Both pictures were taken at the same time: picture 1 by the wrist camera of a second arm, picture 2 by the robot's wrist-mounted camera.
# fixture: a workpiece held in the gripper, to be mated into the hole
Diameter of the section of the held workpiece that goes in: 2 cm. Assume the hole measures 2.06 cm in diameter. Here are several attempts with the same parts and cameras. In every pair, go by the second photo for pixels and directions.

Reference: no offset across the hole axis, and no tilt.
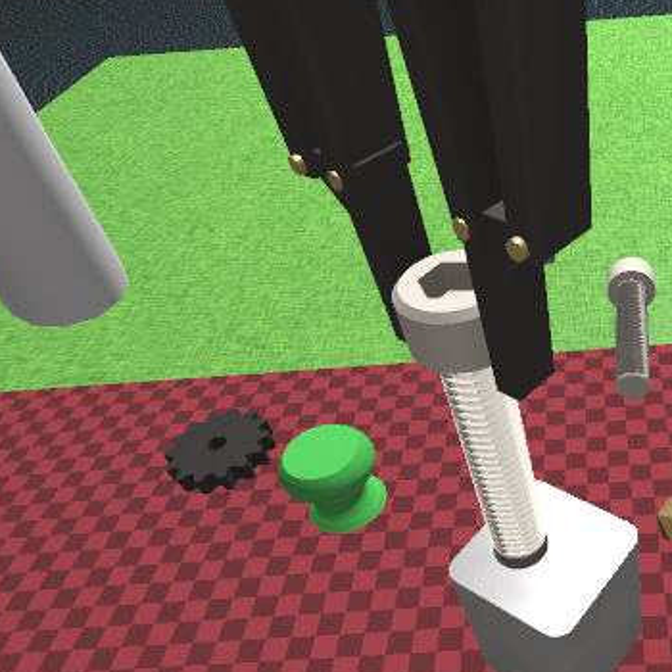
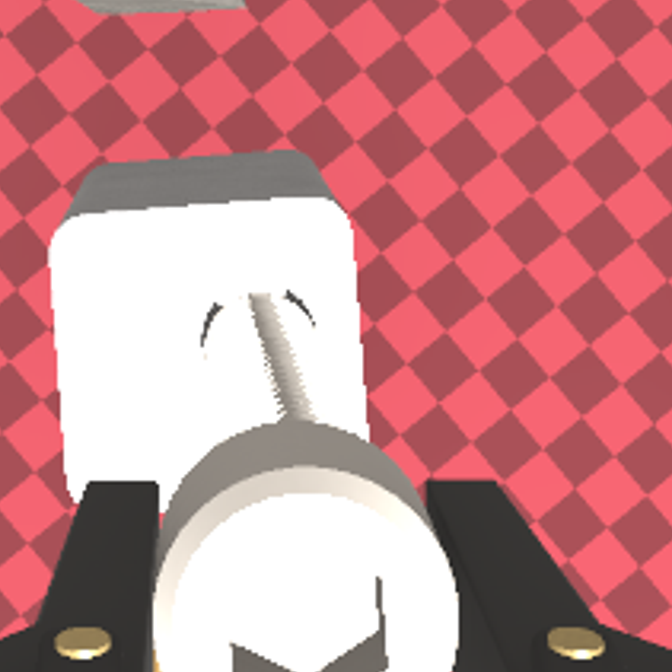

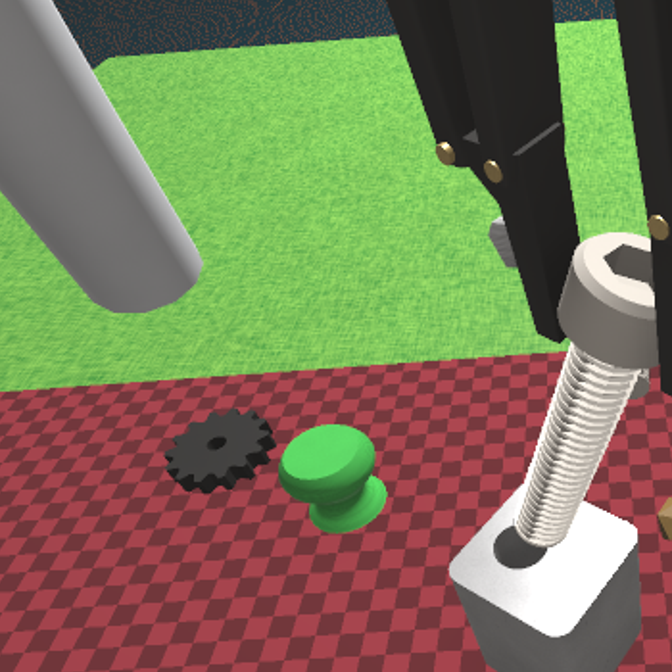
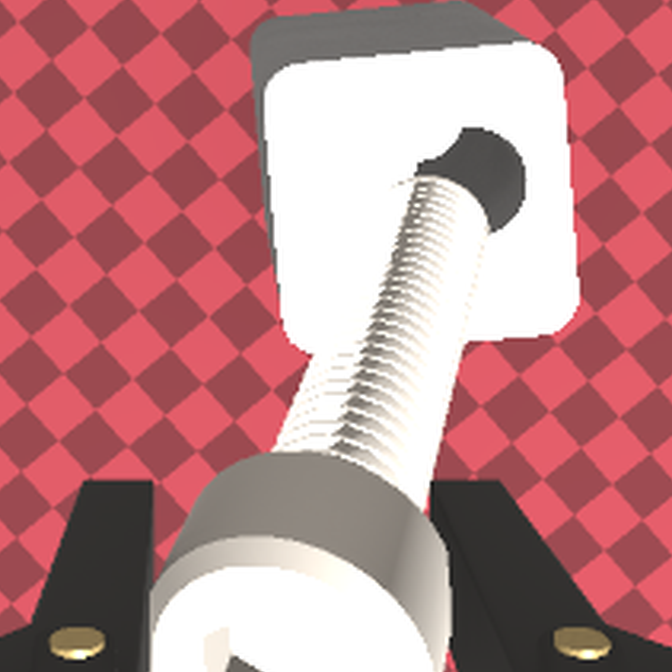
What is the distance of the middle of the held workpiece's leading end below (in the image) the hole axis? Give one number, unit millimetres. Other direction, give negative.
3.5
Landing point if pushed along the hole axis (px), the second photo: (416, 202)
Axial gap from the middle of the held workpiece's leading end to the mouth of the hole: 16.5 mm
